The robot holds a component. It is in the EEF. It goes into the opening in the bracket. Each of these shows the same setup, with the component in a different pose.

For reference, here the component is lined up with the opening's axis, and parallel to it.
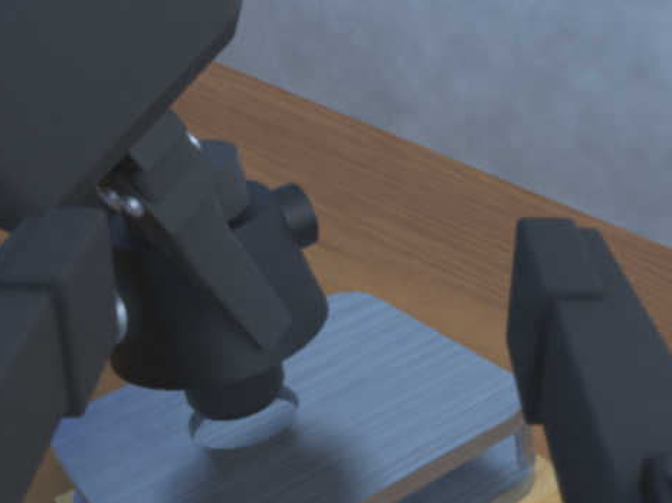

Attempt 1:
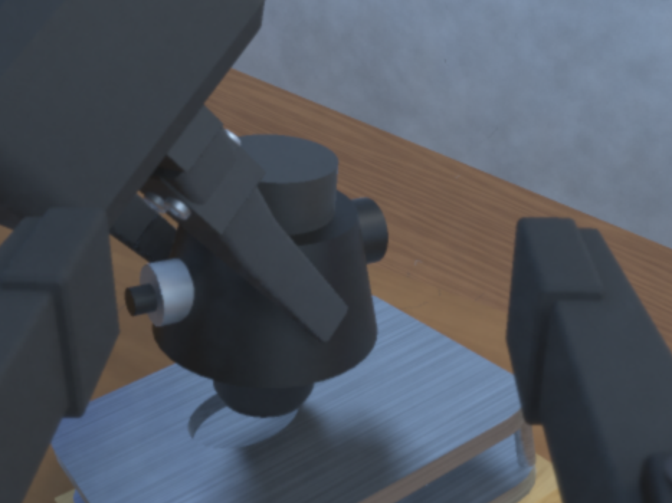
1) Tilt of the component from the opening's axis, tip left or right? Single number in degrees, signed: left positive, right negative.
+14
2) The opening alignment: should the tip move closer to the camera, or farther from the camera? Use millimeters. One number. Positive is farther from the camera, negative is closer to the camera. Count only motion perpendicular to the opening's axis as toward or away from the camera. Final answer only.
+2.2
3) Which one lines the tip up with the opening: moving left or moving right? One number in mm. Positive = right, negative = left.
-6.7
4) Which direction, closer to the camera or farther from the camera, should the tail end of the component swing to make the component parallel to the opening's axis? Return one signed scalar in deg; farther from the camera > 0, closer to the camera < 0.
+5

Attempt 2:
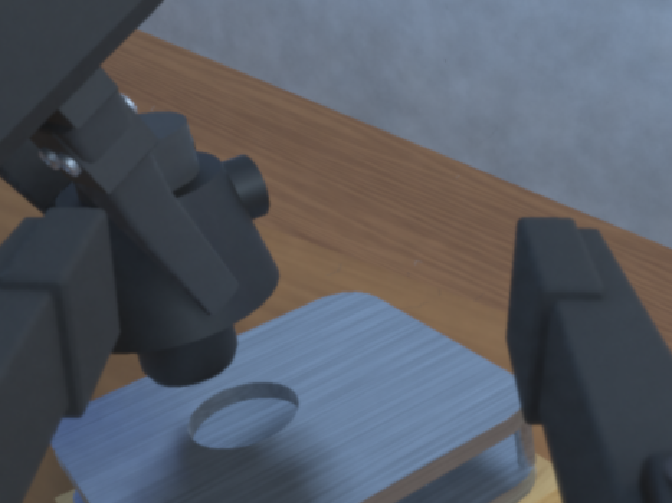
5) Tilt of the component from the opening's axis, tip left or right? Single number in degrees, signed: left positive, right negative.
0
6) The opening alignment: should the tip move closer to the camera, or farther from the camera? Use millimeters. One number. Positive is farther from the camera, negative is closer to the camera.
-12.4
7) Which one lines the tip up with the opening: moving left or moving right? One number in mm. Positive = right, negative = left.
+9.4
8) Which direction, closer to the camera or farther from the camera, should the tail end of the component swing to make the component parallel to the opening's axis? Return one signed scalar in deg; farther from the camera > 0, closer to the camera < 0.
0

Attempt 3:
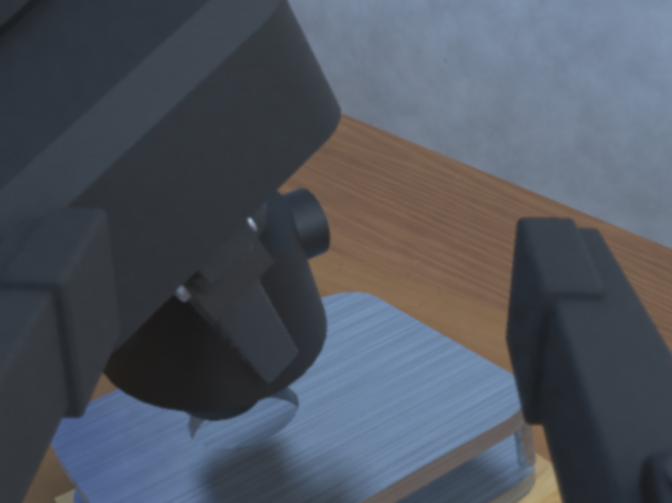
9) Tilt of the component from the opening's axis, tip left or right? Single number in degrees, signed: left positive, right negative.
+7
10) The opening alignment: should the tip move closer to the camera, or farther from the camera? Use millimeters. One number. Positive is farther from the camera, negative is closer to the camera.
+2.6
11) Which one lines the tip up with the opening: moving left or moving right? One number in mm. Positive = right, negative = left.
+4.4
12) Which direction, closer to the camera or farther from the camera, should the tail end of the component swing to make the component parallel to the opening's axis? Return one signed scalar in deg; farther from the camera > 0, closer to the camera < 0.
+15

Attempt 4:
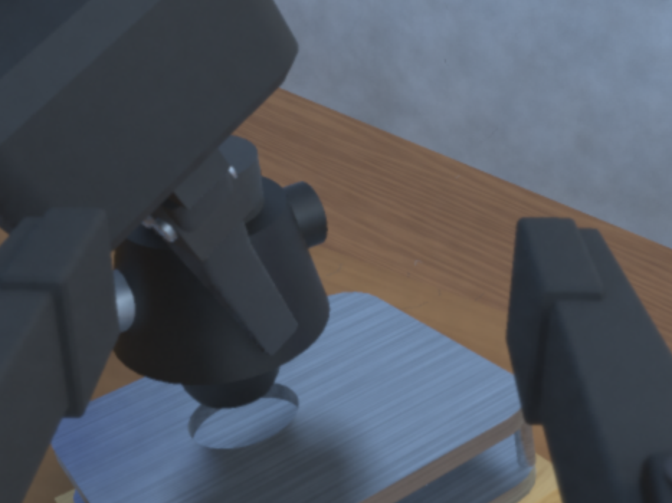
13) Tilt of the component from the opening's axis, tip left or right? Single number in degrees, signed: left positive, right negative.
+5
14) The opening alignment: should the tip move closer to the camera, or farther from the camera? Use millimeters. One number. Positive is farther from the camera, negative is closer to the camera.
-7.3
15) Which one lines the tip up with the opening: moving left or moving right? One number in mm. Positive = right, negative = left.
+0.6
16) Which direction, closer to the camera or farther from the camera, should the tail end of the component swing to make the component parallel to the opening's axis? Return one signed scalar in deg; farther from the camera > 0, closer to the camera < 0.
+6
